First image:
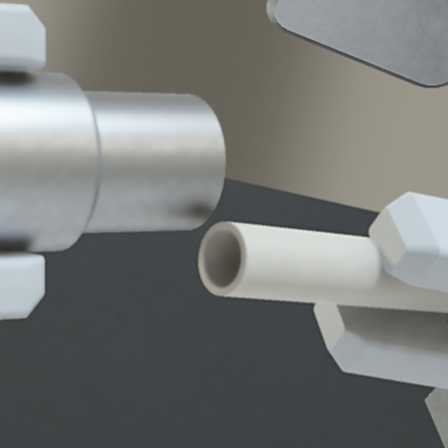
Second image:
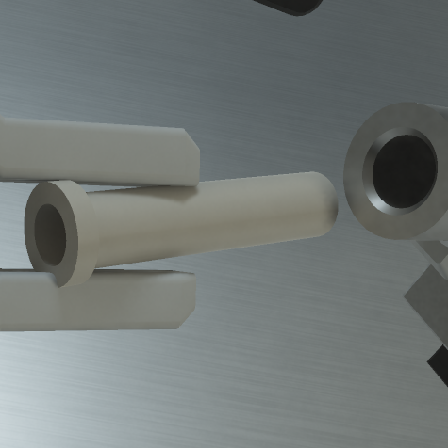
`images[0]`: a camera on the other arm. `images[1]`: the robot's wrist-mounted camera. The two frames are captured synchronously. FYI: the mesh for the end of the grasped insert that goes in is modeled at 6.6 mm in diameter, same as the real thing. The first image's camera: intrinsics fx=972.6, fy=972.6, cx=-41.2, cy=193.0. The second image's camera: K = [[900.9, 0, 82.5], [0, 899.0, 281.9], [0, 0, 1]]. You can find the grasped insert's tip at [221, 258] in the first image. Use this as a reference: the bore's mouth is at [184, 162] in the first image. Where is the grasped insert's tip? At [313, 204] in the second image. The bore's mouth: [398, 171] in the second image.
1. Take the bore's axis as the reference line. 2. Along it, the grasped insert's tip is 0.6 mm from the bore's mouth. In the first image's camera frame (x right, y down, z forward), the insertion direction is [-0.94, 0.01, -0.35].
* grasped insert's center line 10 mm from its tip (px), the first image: [308, 266]
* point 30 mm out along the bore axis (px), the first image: [429, 162]
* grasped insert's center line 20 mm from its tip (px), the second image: [155, 222]
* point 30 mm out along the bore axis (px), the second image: [144, 149]
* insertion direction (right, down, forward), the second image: [0.82, -0.02, 0.57]
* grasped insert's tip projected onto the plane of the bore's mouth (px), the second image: [316, 204]
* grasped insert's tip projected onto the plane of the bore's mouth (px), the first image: [216, 258]
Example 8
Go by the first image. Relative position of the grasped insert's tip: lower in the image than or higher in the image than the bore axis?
lower
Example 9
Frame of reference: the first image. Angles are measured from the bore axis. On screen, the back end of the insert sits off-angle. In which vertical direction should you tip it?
Up
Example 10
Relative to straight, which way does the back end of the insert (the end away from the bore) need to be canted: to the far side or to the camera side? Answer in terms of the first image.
Camera side
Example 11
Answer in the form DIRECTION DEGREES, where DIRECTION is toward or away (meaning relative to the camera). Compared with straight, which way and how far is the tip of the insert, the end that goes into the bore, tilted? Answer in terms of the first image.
toward 3
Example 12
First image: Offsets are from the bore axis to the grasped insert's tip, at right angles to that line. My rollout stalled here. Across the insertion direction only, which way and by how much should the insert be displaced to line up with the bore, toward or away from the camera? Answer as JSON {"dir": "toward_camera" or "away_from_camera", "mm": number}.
{"dir": "away_from_camera", "mm": 4.7}
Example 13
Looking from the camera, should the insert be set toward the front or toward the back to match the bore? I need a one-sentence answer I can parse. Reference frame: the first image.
It should be set toward the back.
